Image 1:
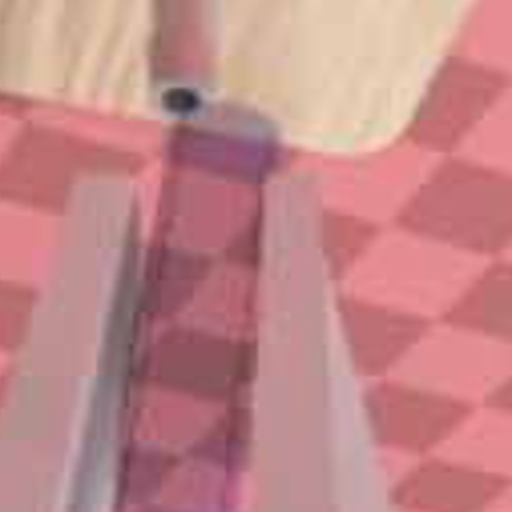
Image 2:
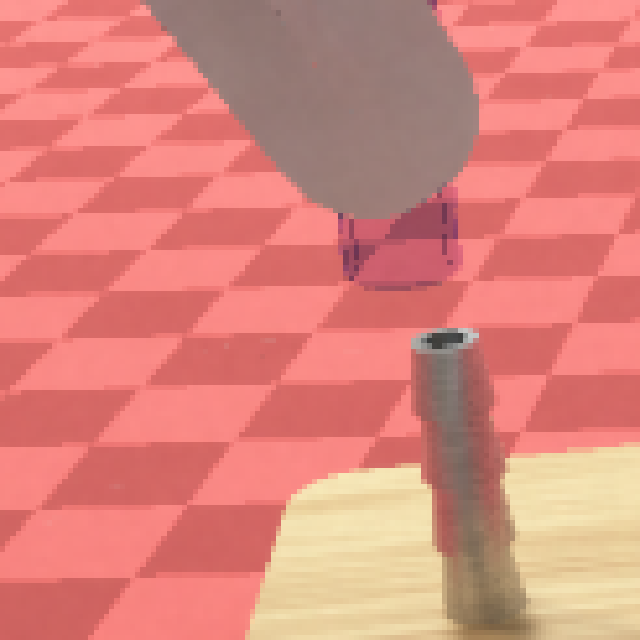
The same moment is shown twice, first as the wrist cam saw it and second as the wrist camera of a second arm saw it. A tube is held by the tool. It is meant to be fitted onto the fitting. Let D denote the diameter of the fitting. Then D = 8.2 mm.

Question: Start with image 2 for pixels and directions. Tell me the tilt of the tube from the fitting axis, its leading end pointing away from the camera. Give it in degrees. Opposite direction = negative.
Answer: +5

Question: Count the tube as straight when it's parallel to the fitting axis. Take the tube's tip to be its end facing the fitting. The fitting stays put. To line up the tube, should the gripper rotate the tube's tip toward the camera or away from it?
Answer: Rotate the tip 5° toward the camera.

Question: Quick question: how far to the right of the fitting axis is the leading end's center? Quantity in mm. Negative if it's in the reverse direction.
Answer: -2.8

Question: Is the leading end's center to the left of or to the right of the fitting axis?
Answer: Left

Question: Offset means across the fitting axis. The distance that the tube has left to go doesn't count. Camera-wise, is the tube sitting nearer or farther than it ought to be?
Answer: farther

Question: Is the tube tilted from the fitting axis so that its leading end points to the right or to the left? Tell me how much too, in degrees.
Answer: Left, 3°
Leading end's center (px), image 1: (226, 133)
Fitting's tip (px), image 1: (180, 100)
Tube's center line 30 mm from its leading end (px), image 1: (184, 417)
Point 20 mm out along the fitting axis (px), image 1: (170, 267)
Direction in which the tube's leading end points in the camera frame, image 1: [0.09, -0.71, 0.70]
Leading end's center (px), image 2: (402, 268)
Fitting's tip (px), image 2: (444, 339)
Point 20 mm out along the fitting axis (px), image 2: (412, 133)
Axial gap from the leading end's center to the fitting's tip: 5.9 mm
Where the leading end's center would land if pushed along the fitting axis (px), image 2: (412, 327)
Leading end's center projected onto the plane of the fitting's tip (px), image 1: (228, 87)

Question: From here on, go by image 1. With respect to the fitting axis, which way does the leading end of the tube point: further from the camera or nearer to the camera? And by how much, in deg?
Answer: Nearer, 3°

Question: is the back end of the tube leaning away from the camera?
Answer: yes
